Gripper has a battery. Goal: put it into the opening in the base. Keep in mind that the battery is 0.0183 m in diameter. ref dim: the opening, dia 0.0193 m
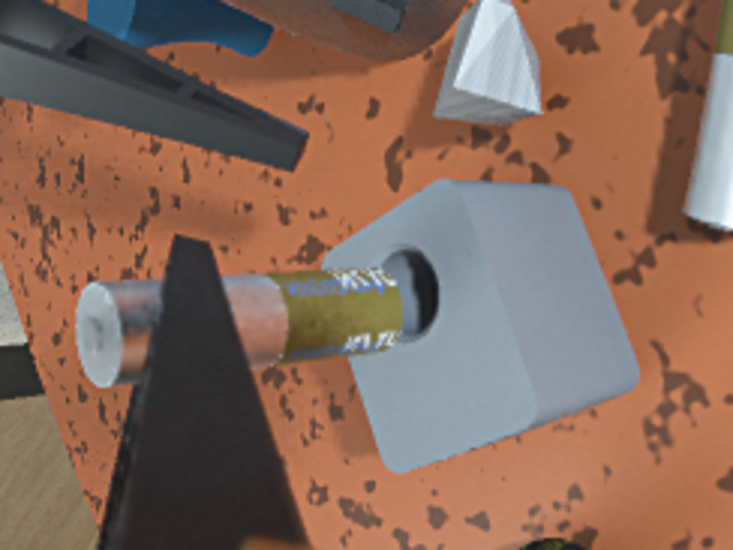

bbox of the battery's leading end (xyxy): [346, 267, 404, 352]
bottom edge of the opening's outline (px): (405, 336)
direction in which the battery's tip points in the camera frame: [0.78, -0.04, 0.63]
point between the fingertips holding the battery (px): (172, 306)

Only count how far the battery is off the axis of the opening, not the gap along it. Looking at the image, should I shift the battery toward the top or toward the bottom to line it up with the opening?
Shift it toward the top of the image.

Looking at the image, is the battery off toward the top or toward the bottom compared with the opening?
It's off toward the bottom of the image.
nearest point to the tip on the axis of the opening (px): (372, 296)
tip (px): (374, 309)

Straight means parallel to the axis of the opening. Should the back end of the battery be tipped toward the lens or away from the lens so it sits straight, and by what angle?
Toward the lens, 3°

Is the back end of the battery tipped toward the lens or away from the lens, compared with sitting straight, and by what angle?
Away from the lens, 3°
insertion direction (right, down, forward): [0.74, -0.05, 0.67]
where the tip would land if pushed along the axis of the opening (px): (403, 306)
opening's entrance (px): (401, 293)

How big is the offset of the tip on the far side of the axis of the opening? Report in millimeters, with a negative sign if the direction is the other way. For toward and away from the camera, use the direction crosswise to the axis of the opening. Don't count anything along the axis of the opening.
-0.3
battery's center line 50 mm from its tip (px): (170, 328)

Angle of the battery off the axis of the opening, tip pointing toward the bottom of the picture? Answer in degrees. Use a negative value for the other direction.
1
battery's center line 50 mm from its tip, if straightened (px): (179, 331)
